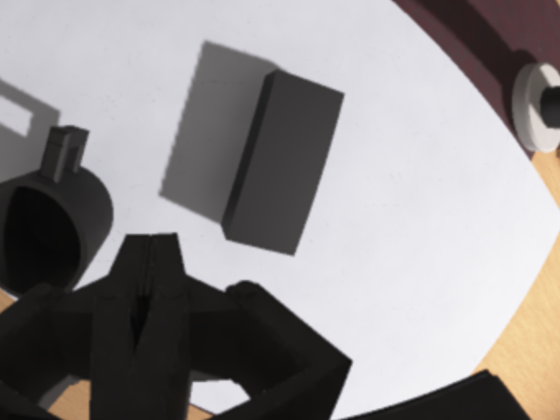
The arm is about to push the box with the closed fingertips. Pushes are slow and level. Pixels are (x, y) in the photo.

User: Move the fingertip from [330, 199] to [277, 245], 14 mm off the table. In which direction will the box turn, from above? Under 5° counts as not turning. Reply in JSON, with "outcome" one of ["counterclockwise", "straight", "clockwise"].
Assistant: {"outcome": "clockwise"}
